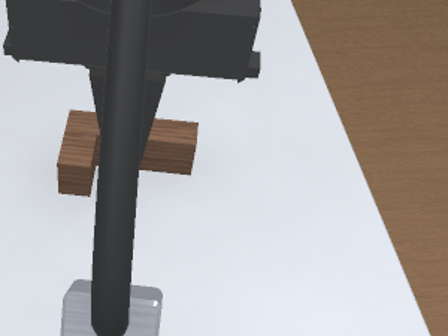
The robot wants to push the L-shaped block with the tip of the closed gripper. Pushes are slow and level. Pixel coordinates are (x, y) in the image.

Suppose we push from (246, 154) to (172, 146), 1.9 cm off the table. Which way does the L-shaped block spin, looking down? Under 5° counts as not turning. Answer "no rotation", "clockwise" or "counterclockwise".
no rotation
